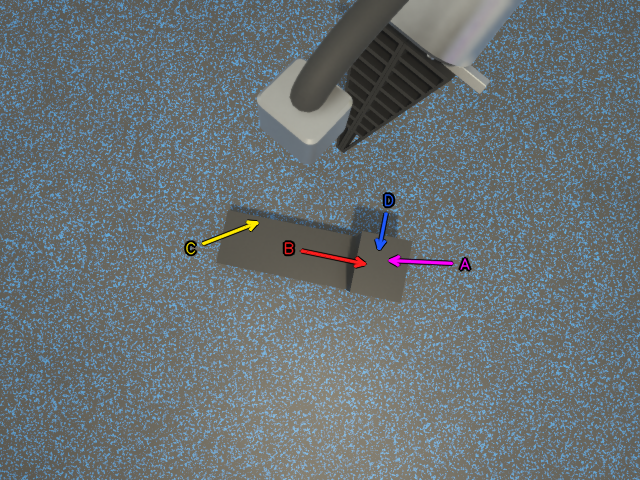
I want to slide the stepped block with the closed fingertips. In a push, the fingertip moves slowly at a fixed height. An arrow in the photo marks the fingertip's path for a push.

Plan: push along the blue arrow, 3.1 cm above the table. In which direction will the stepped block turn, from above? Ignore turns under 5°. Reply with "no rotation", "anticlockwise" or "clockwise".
clockwise
